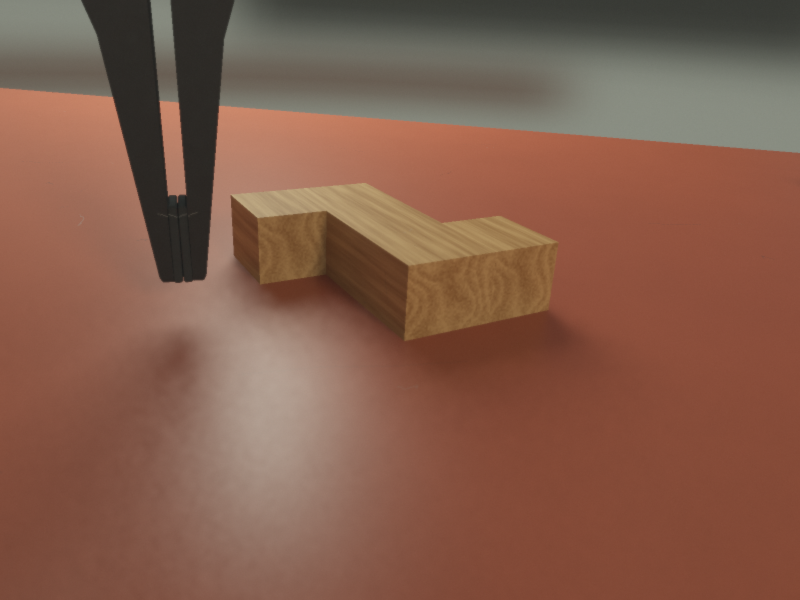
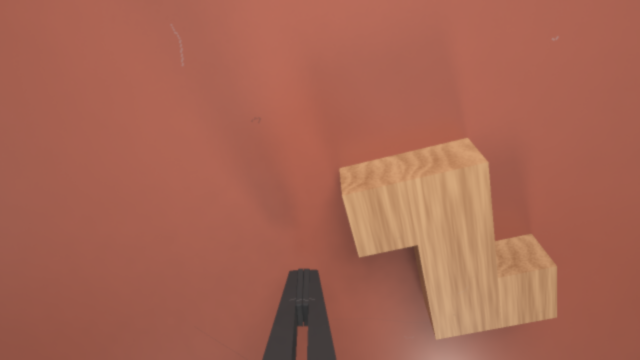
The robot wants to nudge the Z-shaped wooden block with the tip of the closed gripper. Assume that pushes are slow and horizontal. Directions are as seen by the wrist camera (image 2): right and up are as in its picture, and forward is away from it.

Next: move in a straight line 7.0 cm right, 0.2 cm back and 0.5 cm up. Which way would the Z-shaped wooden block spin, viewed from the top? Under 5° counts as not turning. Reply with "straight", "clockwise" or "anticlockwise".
anticlockwise

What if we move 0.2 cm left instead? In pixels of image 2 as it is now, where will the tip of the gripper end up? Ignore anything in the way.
[301, 278]

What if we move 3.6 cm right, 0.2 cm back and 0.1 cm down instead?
[389, 282]
